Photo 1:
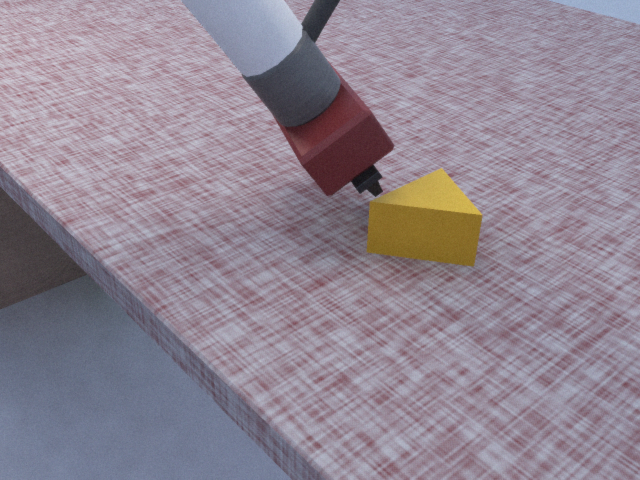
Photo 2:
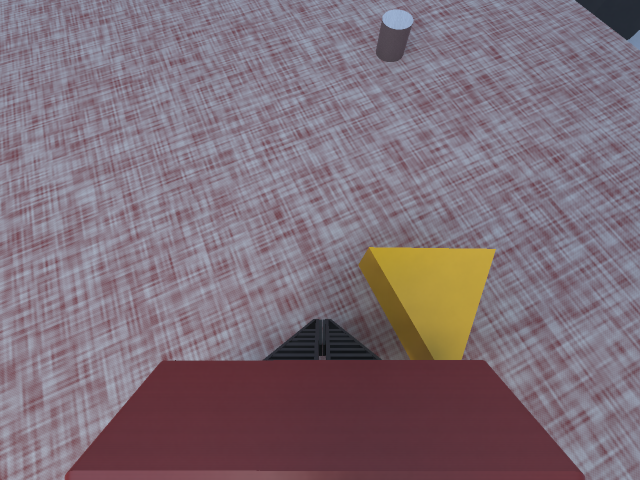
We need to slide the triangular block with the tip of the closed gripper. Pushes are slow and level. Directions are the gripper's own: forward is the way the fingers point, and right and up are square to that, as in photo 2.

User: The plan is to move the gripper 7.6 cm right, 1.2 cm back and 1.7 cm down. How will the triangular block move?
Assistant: It slides, and turns counterclockwise by about 30° (seen from above).
